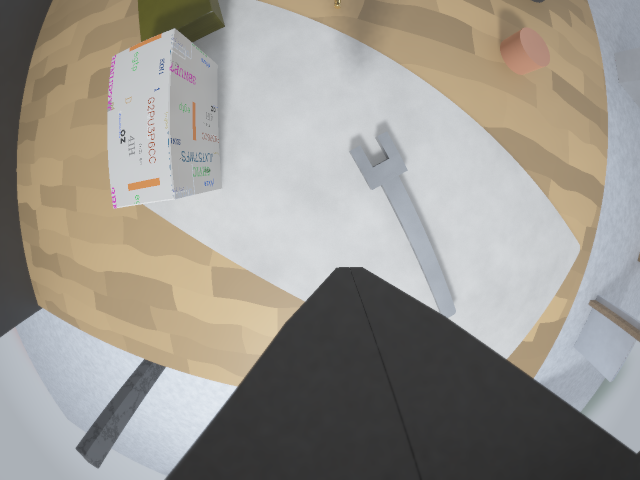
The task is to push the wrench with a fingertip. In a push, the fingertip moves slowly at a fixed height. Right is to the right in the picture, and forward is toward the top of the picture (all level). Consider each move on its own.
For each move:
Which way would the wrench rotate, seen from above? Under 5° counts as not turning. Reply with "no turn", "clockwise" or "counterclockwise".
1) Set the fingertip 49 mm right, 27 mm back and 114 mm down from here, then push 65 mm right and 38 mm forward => counterclockwise
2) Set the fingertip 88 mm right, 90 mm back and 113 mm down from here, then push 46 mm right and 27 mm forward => counterclockwise
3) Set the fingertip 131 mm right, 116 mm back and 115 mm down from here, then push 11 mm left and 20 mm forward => no turn
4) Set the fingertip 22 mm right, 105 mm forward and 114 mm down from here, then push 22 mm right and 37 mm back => no turn
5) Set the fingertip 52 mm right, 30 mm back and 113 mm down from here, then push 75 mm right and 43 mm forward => counterclockwise
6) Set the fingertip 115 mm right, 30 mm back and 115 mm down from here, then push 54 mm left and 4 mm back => clockwise
